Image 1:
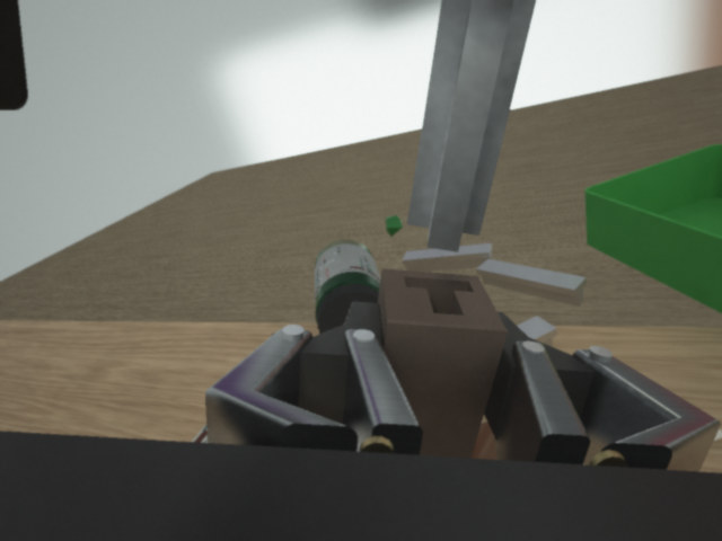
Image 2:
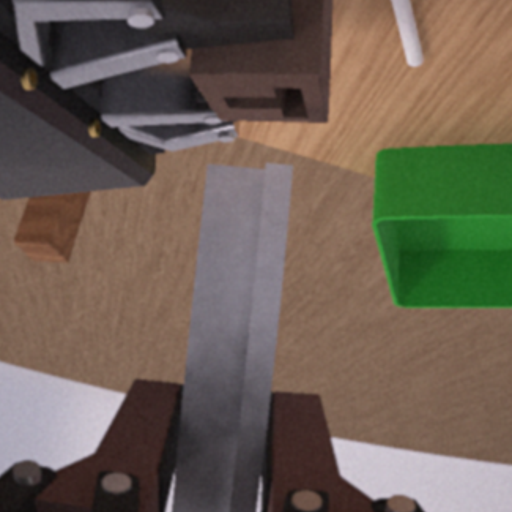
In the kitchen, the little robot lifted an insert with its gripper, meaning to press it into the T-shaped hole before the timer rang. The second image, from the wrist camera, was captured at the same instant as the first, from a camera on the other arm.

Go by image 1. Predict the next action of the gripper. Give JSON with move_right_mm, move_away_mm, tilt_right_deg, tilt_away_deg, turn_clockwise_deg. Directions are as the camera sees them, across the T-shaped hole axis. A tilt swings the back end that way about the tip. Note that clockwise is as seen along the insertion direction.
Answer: {"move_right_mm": 2.5, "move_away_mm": 2.3, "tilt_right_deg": -1, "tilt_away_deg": 1, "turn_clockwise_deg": -10}
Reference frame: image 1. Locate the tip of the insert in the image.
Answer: (442,235)
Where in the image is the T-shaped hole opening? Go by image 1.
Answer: (442,295)
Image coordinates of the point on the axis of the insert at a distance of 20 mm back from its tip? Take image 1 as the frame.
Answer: (460,144)
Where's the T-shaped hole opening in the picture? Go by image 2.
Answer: (265,103)
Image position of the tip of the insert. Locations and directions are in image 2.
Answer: (249,171)
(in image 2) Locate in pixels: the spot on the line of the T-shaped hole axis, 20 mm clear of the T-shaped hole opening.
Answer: (257,192)
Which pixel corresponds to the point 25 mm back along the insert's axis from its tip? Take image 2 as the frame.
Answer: (237,293)
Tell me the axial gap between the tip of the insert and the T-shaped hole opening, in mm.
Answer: 16.4
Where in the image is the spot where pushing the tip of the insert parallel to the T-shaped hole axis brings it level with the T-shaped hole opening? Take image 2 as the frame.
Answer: (255,98)
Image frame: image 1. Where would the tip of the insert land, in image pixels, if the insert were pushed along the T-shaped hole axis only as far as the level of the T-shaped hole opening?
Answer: (431,297)
